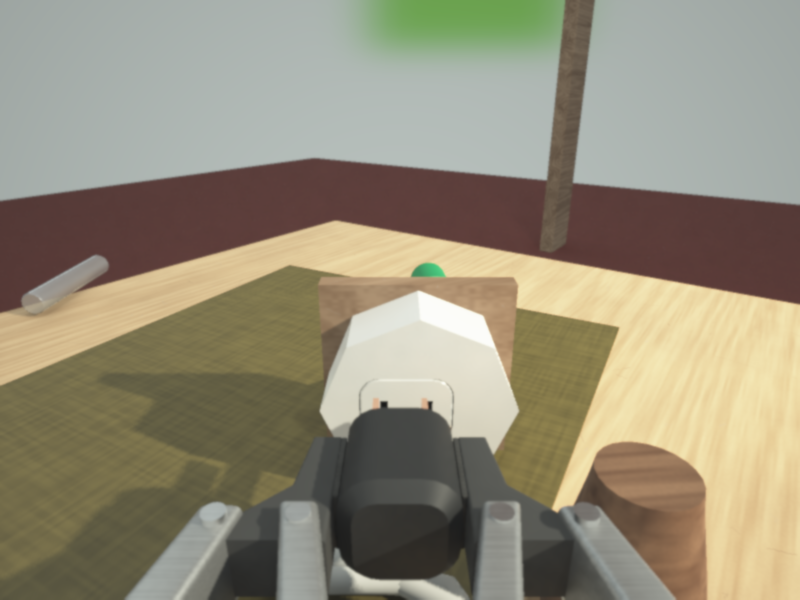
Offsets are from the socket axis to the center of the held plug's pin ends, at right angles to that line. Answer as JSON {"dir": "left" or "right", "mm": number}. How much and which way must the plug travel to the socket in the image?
{"dir": "right", "mm": 1.7}
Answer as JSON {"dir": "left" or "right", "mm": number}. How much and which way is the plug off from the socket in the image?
{"dir": "left", "mm": 1.7}
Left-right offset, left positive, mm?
1.7 mm
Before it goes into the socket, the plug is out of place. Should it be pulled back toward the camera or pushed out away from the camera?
Pushed out
